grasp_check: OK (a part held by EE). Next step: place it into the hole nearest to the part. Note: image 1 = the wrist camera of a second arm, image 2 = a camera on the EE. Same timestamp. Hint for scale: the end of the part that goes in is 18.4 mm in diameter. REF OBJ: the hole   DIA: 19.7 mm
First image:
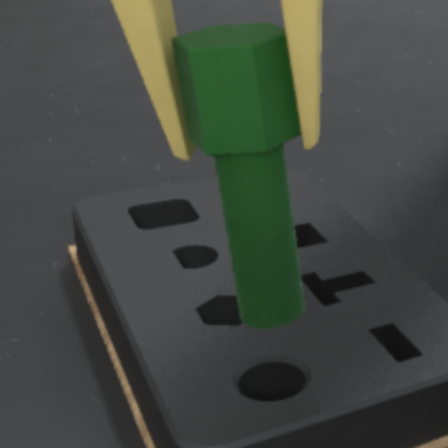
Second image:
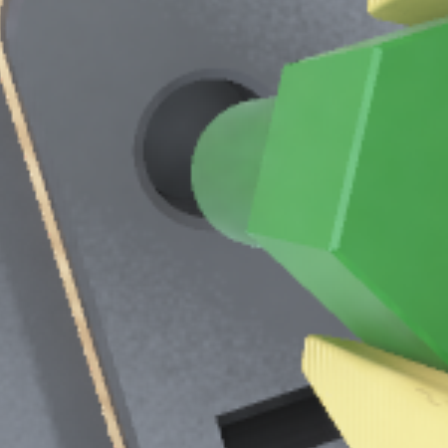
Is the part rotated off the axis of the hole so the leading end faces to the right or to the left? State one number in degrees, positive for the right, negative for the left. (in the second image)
-1

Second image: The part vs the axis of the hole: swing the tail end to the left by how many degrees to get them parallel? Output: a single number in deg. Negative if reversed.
+1

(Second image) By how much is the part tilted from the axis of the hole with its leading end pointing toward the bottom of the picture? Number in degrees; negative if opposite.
+7

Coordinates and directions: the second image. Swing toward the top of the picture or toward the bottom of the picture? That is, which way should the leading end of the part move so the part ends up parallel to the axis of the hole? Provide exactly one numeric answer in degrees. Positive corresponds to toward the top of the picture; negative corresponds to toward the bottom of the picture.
+7

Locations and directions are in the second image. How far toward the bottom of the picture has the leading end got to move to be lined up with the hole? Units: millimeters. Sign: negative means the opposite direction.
0

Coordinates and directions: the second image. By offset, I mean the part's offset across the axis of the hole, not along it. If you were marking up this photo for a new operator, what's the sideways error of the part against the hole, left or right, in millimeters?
Right, 2 mm

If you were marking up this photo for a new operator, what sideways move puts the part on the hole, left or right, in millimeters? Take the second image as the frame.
Left, 2 mm
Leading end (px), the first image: (272, 310)
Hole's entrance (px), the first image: (272, 377)
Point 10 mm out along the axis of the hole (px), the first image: (272, 348)
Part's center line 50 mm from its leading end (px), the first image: (248, 149)
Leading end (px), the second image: (263, 172)
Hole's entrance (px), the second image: (214, 150)
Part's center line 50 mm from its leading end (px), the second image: (388, 180)
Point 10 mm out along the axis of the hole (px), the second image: (228, 158)
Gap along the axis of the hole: 21 mm
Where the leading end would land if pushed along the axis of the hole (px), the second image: (230, 153)
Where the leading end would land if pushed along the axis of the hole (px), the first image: (273, 372)
